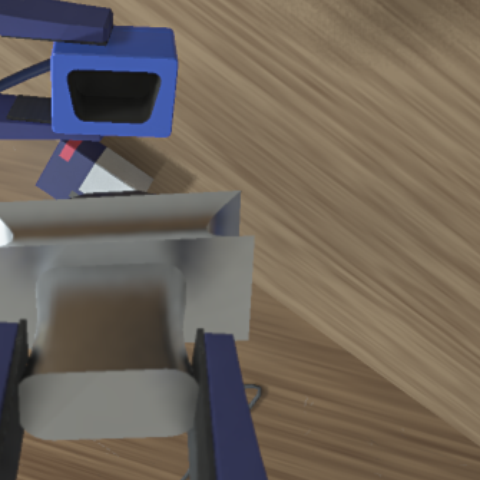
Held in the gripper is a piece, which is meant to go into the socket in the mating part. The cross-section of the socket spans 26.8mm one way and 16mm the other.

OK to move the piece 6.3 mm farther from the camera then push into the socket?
No. Swing the piece's tail end 6° farther from the camera, pivoting on its tip. Roll it 6° clockwise, as seen from its tail end. Then make that move, and guide it straight in.
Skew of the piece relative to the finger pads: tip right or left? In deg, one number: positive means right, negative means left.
-1
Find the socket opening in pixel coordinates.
(113, 97)
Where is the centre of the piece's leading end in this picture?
(114, 205)
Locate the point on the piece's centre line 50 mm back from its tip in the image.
(109, 358)
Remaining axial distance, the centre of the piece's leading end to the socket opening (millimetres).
64.7 mm
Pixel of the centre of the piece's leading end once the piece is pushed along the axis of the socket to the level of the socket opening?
(115, 76)
